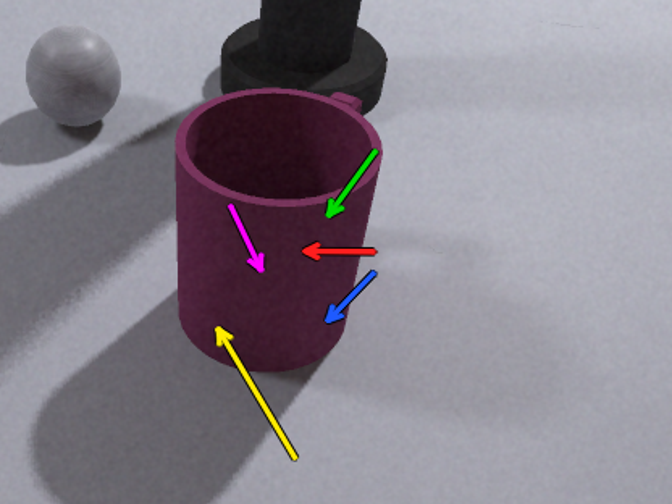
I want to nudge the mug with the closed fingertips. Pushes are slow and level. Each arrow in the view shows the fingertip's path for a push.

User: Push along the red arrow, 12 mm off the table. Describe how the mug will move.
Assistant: It slides, and turns counterclockwise by about 20° (seen from above).
